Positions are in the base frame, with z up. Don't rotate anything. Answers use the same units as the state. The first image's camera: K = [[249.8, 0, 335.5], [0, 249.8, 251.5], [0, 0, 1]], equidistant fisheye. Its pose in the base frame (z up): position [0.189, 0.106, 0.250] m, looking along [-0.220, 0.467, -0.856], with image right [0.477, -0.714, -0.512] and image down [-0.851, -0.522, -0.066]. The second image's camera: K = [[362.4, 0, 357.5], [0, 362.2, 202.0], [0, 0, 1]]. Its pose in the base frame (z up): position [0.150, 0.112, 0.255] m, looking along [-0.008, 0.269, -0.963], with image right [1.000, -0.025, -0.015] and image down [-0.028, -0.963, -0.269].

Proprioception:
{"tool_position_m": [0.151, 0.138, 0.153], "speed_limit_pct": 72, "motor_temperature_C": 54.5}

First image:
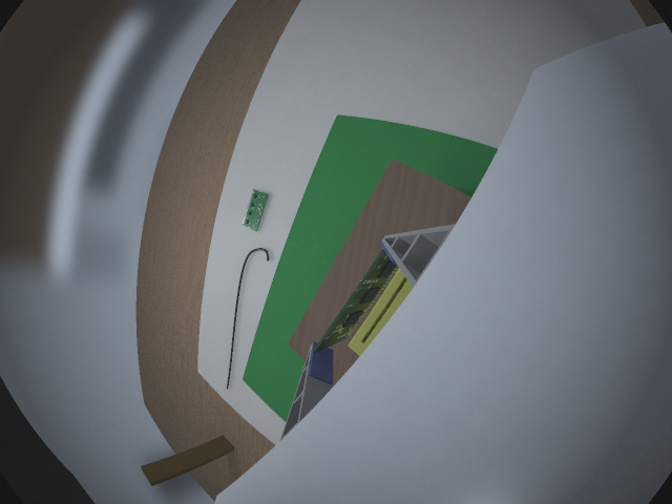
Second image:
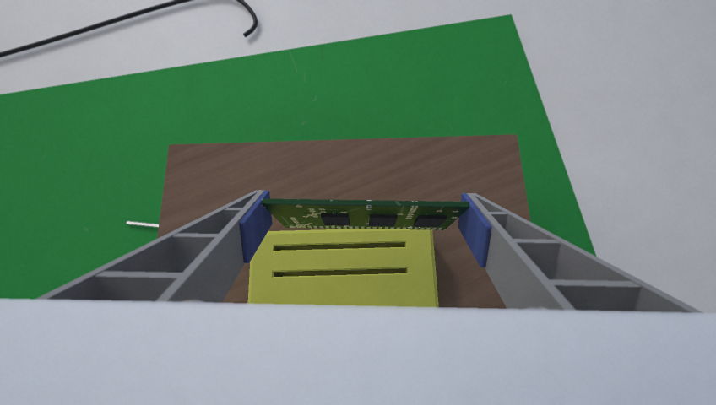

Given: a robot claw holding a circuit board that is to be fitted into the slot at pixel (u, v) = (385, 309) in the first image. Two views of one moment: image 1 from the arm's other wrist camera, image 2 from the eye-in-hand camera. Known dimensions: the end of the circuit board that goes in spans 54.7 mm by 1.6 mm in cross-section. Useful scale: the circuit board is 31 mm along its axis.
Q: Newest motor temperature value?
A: 54.5 C
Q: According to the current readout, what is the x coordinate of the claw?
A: 0.151 m
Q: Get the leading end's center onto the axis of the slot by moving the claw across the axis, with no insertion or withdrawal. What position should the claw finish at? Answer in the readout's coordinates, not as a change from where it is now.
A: [0.141, 0.136, 0.153]
